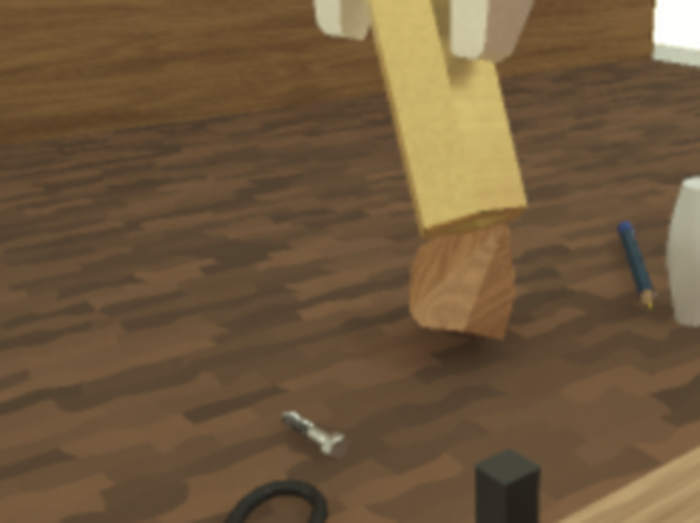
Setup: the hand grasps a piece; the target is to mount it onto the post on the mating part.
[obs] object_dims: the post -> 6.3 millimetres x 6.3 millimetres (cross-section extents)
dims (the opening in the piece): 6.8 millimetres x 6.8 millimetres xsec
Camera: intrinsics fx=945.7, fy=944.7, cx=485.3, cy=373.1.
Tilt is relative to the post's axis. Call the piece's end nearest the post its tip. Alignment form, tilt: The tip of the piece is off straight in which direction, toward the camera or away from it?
The tip is off straight by 26.0° toward the camera.
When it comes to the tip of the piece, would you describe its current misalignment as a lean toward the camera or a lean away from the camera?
Toward
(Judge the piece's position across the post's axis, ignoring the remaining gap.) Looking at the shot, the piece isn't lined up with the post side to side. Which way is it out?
Left
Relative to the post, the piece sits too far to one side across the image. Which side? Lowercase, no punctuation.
left
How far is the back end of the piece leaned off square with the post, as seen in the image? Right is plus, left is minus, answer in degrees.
-12.6°
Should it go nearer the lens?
Yes
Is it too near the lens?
No
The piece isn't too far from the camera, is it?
Yes, it is.
